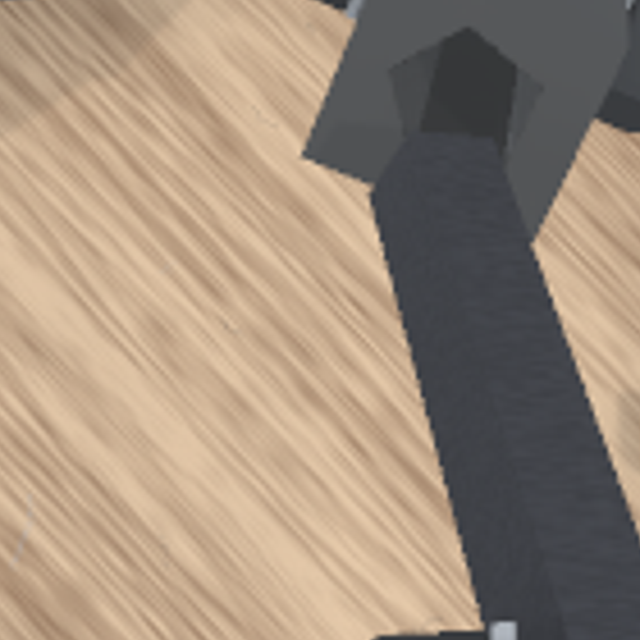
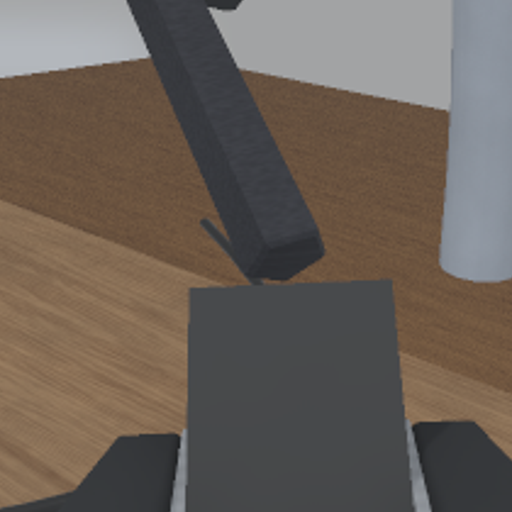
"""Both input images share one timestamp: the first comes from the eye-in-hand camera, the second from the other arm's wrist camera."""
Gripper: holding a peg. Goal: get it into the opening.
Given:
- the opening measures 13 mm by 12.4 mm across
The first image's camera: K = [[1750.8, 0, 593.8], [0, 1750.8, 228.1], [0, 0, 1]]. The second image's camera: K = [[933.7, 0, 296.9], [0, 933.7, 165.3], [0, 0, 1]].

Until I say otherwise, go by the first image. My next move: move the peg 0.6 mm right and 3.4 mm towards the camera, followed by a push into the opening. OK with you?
Not yet. Tilt the peg's rear end 19° left and 10° towards the camera, pivoting on its tip. Twist it 27° clockwise, as seen from its rear end. Then make that move, and slide it straight in.
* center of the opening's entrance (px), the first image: x=462, y=102
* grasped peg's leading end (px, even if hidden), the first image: x=437, y=176
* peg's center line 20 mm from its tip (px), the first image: x=489, y=339
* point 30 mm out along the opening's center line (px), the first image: x=427, y=258
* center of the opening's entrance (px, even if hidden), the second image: x=291, y=316
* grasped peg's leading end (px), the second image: x=289, y=260
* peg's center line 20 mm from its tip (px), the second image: x=234, y=142
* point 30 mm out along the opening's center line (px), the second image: x=283, y=100
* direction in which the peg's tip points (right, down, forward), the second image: [0.38, 0.75, -0.54]
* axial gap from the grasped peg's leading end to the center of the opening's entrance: 8.6 mm
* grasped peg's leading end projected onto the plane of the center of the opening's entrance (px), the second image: x=292, y=326
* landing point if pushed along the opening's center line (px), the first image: x=446, y=137
